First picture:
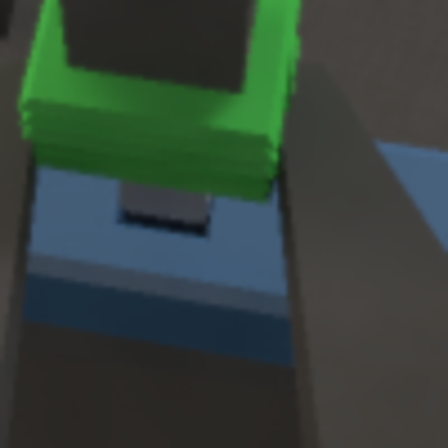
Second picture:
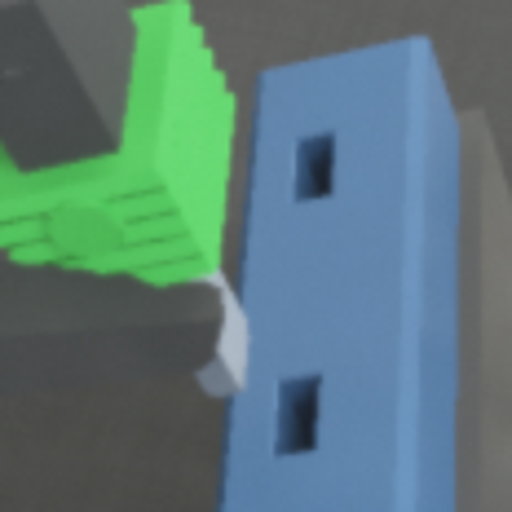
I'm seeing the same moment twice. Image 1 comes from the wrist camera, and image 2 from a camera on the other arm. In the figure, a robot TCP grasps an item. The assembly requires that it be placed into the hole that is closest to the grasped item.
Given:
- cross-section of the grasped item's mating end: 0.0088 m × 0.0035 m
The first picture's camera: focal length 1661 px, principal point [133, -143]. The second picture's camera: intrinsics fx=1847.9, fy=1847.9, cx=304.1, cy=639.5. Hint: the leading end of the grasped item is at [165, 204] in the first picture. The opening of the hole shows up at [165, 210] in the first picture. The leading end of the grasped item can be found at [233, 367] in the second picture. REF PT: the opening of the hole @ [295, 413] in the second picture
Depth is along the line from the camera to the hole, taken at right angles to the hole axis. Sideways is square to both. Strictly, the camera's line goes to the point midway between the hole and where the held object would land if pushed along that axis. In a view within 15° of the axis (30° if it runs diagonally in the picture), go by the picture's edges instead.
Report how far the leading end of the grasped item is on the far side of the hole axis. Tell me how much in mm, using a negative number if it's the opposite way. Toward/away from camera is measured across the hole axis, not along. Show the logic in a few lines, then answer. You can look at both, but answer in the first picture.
The first picture: tip at [165, 204], hole at [165, 210]
The second picture: tip at [233, 367], hole at [295, 413]
Let g be the gap along the axis, d the offset away from the first picture's camera, and s the offset to the right in the first picture
s ≈ 0.1 mm
In the first picture it looks 0.6 mm out along the axis: 0.4 g + 0.92 d = 0.6
In the second picture it looks 7.0 mm out along the axis: 0.68 g - 0.18 d - 0.71 s = 7.0
Solving: g = 9.5 mm, d = -3.5 mm
=> -3.5
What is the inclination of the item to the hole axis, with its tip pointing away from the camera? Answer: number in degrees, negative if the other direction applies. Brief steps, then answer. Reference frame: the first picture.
If it were straight, the item would be seen about 23° from end-on
It's seen about 23° from end-on
Its tail end leans 23 - 23 = 0°
=> 0
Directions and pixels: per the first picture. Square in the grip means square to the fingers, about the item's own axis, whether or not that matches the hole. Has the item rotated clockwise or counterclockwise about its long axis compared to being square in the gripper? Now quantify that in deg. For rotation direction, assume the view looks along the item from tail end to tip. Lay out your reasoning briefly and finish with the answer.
Across its tip, its midline runs from [131, 198] to [200, 209]
Square in the fingers, that would run from [131, 204] to [200, 204]
So it's rolled about 10° clockwise
=> clockwise, 10°
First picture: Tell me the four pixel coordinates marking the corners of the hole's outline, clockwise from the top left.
[124, 183], [213, 198], [207, 237], [116, 222]
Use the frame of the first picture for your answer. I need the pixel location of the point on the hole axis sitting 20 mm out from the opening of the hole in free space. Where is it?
[164, 127]
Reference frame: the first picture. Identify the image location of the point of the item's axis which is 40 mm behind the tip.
[163, 11]
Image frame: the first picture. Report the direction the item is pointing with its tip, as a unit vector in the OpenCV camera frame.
[0.02, 0.57, 0.82]
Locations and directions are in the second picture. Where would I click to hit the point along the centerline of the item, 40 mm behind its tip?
[62, 69]
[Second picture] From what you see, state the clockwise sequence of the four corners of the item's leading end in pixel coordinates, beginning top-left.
[222, 342], [248, 337], [243, 392], [217, 397]
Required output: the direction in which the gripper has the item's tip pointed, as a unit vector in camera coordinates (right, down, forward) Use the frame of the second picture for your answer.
[0.32, 0.50, 0.80]
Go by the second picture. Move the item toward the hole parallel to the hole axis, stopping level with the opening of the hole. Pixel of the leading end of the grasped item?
[264, 424]
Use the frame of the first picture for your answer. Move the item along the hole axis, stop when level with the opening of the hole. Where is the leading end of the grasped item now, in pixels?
[166, 240]
